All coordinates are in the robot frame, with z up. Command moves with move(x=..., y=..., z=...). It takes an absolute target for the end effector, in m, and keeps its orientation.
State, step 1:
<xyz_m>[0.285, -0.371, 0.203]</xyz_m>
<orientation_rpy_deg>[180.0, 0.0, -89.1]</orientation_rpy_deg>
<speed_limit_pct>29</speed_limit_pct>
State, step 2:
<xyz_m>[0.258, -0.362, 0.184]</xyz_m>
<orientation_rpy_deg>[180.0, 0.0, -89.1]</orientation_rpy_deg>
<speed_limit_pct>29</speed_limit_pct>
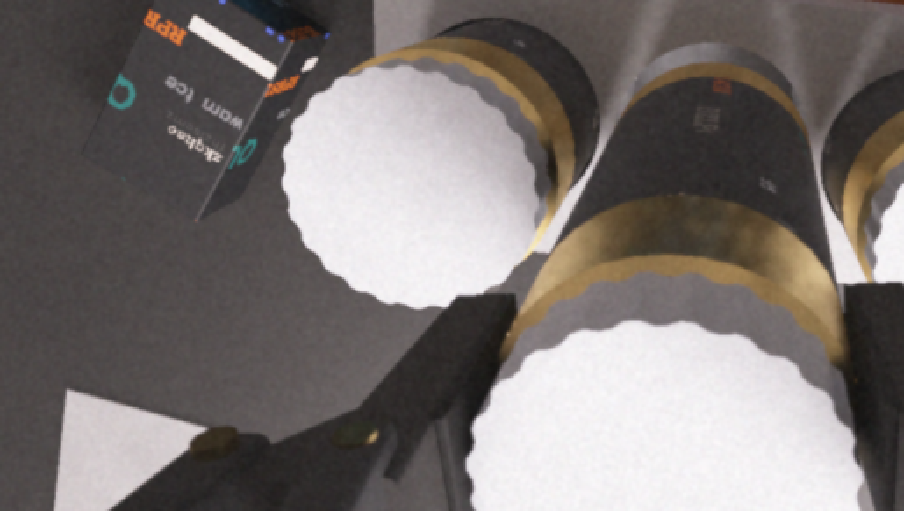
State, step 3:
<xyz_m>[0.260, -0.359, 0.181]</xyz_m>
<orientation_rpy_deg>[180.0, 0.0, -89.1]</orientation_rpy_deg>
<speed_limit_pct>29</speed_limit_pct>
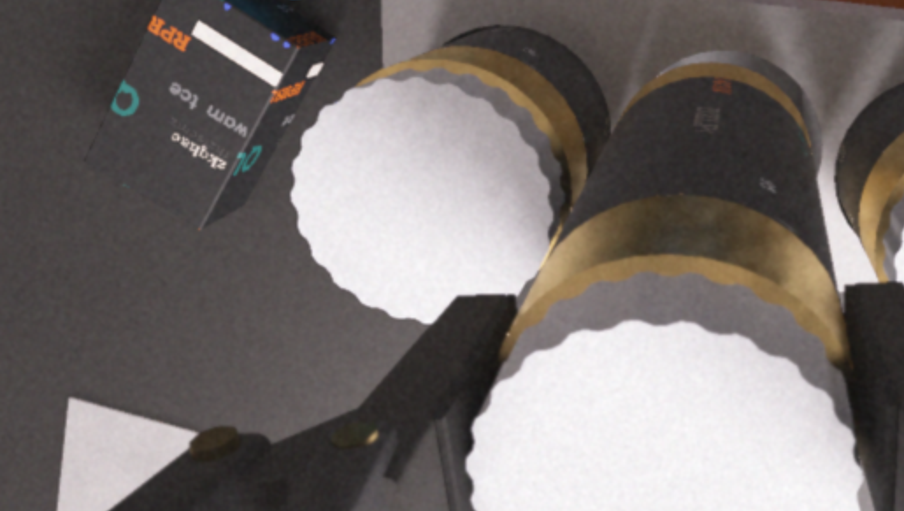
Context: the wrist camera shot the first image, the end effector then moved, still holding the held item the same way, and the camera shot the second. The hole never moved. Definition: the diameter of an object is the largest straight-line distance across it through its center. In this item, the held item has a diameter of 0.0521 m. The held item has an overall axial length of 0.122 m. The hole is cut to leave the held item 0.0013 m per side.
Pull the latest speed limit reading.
29%
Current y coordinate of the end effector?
-0.359 m
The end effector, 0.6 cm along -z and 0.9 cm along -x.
move(x=0.251, y=-0.359, z=0.175)
